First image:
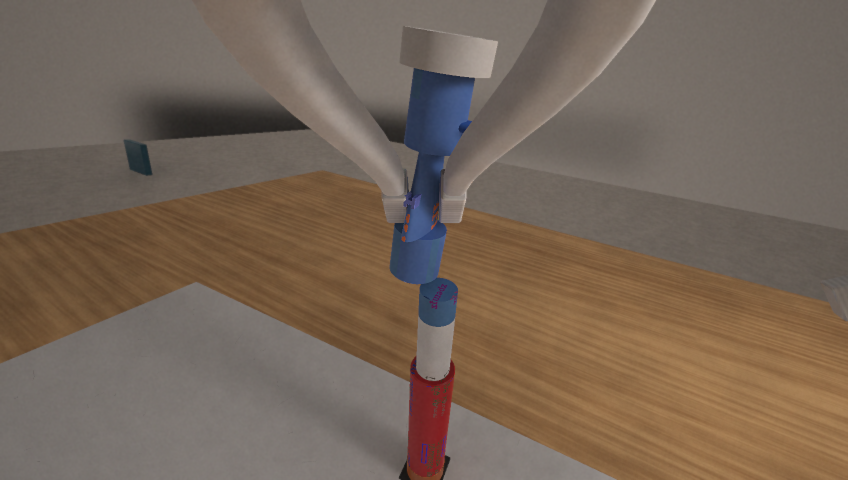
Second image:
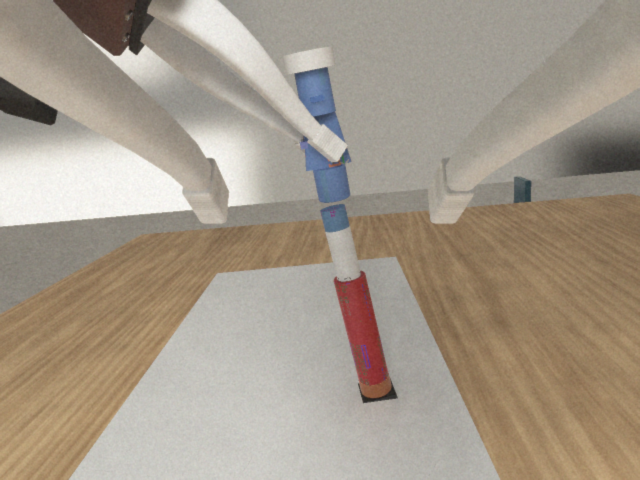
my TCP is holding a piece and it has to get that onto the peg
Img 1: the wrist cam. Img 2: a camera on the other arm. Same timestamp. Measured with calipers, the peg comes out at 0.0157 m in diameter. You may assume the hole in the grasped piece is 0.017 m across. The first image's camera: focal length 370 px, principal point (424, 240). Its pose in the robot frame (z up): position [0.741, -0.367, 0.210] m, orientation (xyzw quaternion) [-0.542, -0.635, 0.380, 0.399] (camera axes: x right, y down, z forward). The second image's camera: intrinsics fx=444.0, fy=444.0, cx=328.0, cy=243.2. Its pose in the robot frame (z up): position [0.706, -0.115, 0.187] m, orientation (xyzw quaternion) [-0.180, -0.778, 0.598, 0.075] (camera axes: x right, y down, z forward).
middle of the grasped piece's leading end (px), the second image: (334, 197)
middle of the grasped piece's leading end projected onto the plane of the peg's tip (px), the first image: (413, 276)
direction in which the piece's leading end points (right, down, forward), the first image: [-0.14, 0.86, 0.50]
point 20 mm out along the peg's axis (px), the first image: (442, 247)
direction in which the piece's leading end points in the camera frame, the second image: [0.18, 0.91, 0.36]
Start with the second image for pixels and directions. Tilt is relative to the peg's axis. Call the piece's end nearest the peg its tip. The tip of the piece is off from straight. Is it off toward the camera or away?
away
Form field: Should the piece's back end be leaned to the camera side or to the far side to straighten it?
The back end should be leaned 5° to the far side.
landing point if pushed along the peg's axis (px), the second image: (336, 202)
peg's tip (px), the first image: (438, 289)
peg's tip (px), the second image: (332, 208)
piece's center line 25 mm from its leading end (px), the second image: (327, 159)
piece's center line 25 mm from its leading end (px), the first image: (422, 216)
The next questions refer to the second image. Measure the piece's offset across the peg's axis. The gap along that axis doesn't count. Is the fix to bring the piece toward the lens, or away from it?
Toward the lens, 12.9 mm.
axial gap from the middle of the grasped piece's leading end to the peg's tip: 3.5 mm
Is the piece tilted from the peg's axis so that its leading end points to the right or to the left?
left
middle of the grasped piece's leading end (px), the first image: (414, 269)
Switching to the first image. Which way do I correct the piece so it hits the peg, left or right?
right
